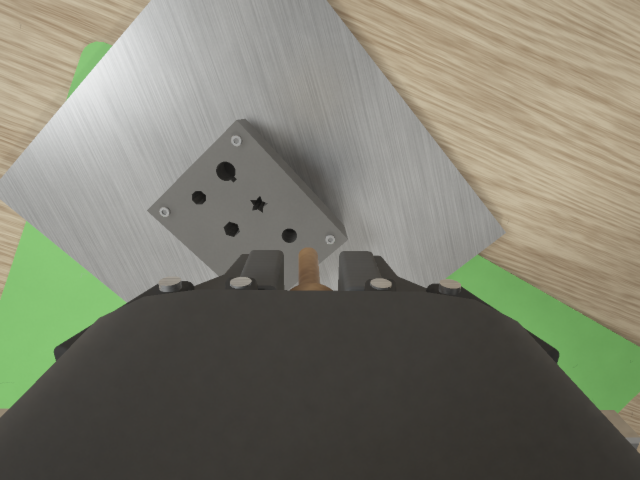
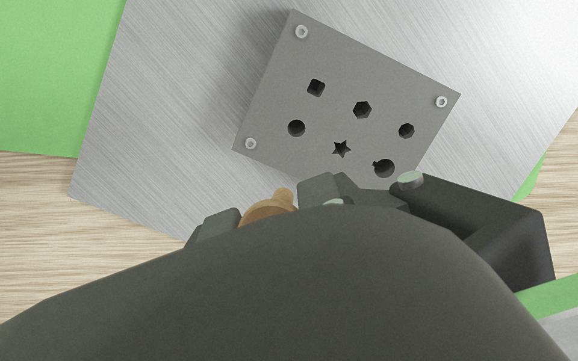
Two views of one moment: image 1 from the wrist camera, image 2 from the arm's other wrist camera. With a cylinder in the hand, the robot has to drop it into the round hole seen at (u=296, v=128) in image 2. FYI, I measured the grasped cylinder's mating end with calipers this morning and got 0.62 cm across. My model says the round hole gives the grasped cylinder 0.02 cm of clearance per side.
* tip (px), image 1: (308, 255)
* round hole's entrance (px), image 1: (289, 235)
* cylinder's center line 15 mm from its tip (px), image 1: (309, 281)
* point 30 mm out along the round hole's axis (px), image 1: (284, 262)
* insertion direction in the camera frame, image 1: [-0.02, -0.33, 0.94]
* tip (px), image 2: (283, 197)
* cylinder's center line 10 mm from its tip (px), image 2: (280, 208)
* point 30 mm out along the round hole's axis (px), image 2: (300, 153)
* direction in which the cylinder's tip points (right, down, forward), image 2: [0.07, -0.24, 0.97]
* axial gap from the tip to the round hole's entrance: 40.8 mm
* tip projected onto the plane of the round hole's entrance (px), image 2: (282, 153)
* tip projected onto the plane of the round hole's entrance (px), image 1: (309, 220)

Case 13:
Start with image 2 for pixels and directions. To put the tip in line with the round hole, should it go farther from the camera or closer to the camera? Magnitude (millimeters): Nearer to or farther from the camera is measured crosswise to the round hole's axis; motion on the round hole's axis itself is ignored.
closer, 9.3 mm

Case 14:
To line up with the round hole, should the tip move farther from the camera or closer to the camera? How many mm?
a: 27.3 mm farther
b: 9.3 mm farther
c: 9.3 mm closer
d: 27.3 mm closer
c

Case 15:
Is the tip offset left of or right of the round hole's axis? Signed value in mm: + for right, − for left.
-6.0

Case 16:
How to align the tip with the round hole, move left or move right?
right

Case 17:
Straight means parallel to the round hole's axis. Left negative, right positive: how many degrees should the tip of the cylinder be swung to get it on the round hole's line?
-5°

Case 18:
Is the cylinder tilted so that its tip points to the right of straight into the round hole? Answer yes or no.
yes

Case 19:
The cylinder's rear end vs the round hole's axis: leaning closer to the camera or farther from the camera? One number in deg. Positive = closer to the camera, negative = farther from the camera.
8

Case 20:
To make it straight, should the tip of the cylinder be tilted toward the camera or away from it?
The tip should be tilted 8° toward the camera.

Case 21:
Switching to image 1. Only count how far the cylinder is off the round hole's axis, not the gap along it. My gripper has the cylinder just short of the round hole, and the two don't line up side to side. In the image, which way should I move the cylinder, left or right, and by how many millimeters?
Left, 7.7 mm

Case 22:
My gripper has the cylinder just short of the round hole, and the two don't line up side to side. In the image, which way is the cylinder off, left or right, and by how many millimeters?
Right, 7.7 mm

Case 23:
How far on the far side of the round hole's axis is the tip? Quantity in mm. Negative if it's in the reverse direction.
-8.0
